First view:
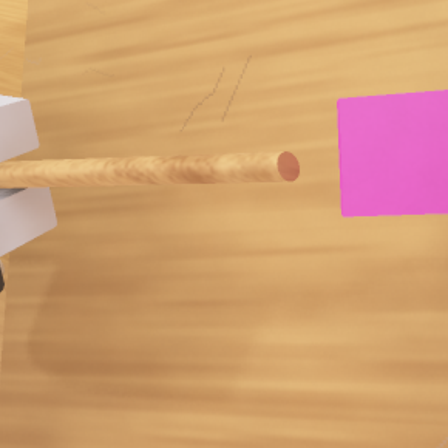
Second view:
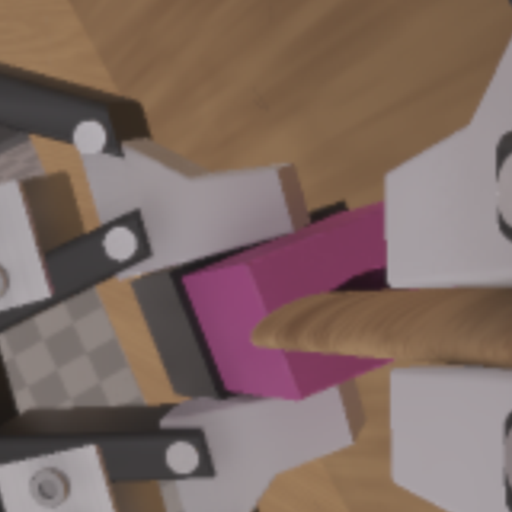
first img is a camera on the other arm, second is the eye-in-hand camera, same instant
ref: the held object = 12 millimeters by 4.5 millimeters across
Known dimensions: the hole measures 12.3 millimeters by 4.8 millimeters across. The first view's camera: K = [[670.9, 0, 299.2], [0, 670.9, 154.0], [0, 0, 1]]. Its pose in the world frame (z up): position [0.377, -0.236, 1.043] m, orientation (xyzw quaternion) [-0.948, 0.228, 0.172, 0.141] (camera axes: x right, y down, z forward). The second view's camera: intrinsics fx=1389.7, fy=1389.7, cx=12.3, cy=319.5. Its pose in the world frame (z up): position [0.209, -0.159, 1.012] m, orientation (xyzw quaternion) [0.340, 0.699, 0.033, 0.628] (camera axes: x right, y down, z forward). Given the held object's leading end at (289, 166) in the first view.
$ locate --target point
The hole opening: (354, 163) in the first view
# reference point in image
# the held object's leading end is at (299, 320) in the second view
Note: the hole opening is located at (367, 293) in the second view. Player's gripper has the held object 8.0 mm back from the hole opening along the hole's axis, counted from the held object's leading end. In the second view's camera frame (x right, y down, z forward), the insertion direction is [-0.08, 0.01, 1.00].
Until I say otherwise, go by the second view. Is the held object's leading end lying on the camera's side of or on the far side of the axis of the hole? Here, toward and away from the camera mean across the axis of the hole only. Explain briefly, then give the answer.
The second view: tip at (299, 320), hole at (367, 293)
The first view: tip at (289, 166), hole at (354, 163)
Let g be the gap along the axis, d the offset away from the second view's camera, and s the offset downward in the second view
s ≈ 2.5 mm
In the second view it looks -7.6 mm out along the axis: 0.33 g + 0.94 d - 0.02 s = -7.6
In the first view it looks 9.8 mm out along the axis: 0.98 g - 0.18 d + 0.04 s = 9.8
Solving: g = 7.9 mm, d = -10.8 mm
=> Camera's side
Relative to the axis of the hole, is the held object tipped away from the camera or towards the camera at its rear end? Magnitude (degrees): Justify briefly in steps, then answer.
Tip at (299, 320)
50 mm back along its center line: (503, 323)
If it were straight, that would be at (491, 311)
The difference has a component of 10.8 px away from the camera
At about 12.86 px/mm, that's 10.8 / 12.86 = 0.8 mm
Its rear end leans asin(0.8 / 50) = 1° that way, so its tip points towards the camera
=> Away, 1 deg
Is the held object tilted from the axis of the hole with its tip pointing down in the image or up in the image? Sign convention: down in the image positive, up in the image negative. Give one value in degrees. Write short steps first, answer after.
Tip at (299, 320)
50 mm back along its center line: (503, 323)
If it were straight, that would be at (491, 311)
The difference has a component of 13.3 px down in the image
At about 13.29 px/mm, that's 13.3 / 13.29 = 1.0 mm
Its rear end leans asin(1.0 / 50) = 1° that way, so its tip points up in the image
=> -1
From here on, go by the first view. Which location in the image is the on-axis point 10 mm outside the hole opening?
(295, 166)
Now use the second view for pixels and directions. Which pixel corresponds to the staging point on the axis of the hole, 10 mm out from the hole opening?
(398, 290)
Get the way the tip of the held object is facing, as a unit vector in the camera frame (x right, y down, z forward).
[-0.10, -0.01, 0.99]
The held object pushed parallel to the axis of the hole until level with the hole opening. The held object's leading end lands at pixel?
(280, 321)
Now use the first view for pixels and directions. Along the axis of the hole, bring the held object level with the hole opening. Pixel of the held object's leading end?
(340, 163)
